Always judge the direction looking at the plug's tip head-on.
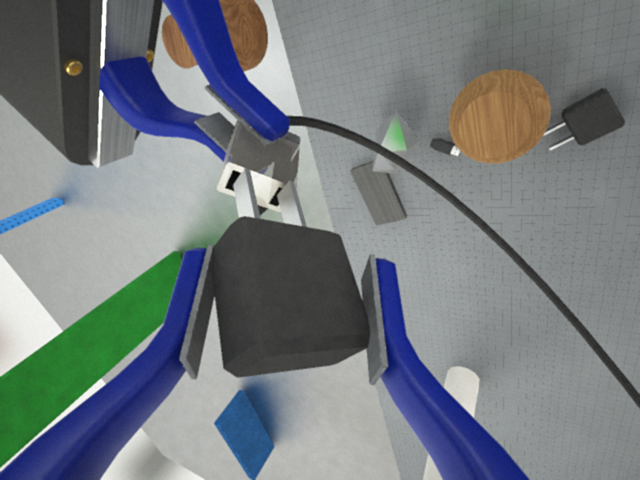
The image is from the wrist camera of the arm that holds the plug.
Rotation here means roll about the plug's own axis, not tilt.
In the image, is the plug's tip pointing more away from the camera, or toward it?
away
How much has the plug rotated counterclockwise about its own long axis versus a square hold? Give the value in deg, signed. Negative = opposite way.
30.9
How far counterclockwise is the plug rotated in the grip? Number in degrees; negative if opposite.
30.9
